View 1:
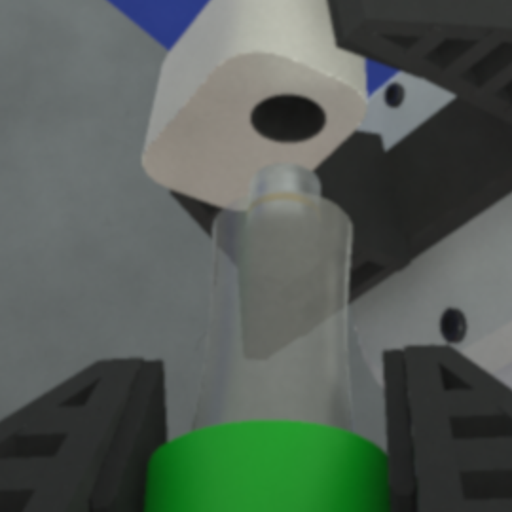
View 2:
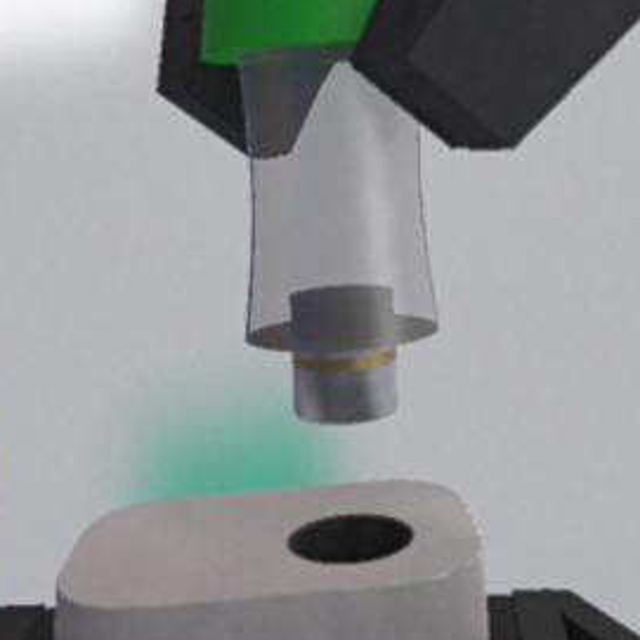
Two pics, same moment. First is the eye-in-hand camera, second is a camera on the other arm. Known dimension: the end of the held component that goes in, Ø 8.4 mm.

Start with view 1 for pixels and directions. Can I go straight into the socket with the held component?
Yes. It's lined up and straight, so slide it straight in.
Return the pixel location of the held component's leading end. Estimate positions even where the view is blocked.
[285, 183]
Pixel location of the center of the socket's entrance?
[288, 119]
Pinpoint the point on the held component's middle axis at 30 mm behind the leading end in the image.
[269, 497]
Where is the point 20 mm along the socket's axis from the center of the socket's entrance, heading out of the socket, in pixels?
[280, 276]
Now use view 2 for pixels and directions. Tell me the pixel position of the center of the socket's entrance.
[350, 537]
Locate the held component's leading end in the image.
[346, 410]
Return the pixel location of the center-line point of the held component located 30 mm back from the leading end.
[330, 33]
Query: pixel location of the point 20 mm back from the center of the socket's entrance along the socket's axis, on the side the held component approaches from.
[339, 268]
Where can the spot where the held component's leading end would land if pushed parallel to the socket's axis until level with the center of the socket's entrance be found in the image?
[351, 537]
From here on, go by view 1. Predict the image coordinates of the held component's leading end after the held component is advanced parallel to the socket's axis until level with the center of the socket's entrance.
[288, 118]
